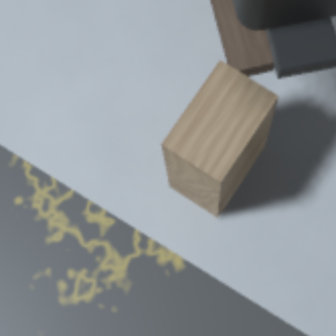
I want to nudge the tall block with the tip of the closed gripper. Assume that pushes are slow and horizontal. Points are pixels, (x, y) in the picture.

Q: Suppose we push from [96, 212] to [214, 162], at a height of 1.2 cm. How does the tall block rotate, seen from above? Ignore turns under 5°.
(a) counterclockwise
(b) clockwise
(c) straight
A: c
